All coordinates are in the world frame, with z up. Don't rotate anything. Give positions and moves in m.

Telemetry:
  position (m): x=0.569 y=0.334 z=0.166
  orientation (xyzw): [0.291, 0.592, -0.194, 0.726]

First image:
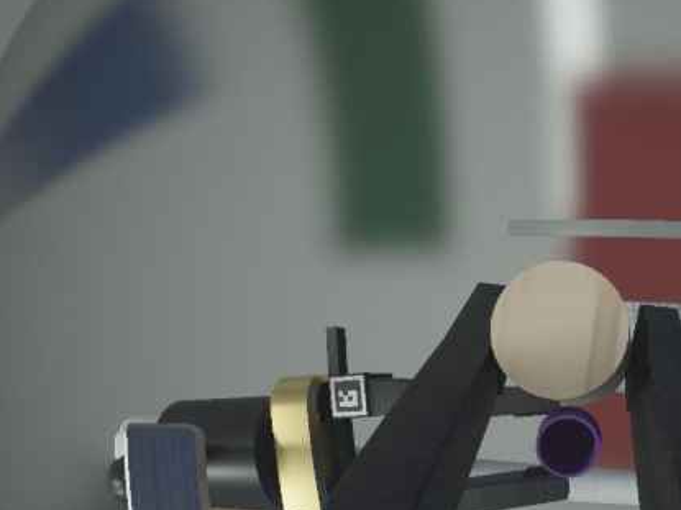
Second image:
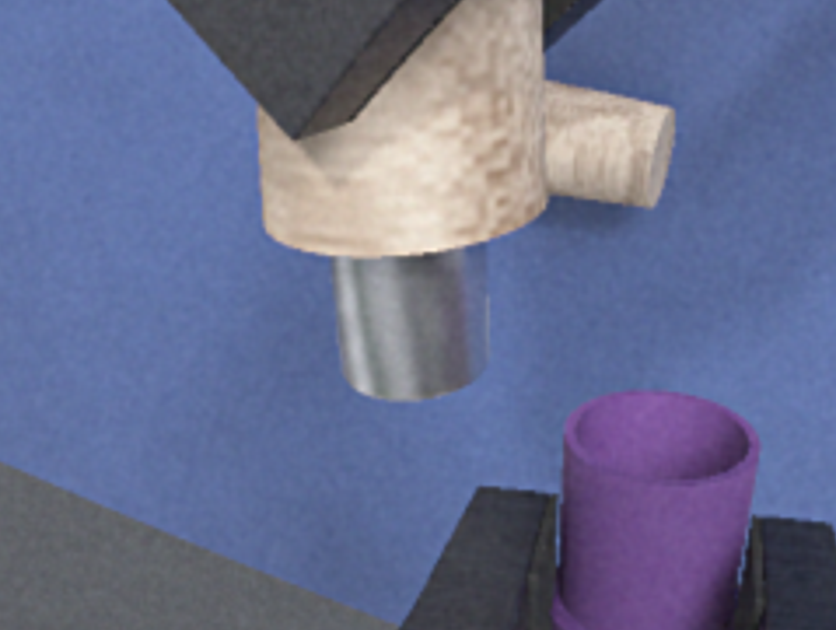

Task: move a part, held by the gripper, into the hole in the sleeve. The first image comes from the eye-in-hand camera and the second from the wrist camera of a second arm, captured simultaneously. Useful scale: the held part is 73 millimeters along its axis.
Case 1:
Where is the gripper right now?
x=0.569 y=0.334 z=0.166
